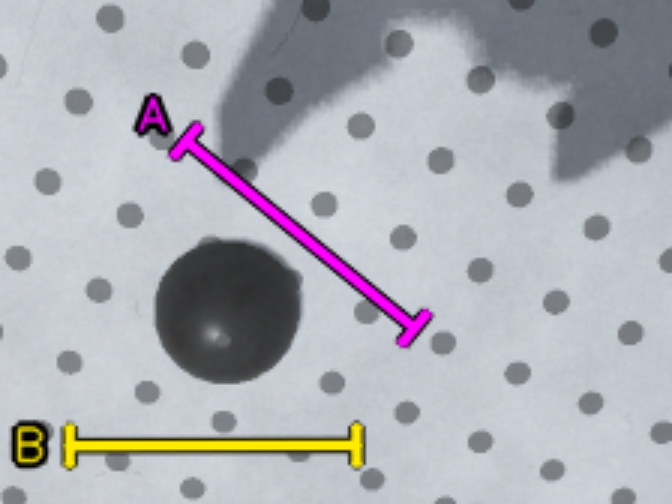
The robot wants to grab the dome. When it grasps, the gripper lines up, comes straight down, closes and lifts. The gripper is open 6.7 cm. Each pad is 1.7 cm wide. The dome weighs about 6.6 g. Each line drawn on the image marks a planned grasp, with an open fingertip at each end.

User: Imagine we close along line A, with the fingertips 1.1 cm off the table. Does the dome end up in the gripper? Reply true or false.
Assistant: false
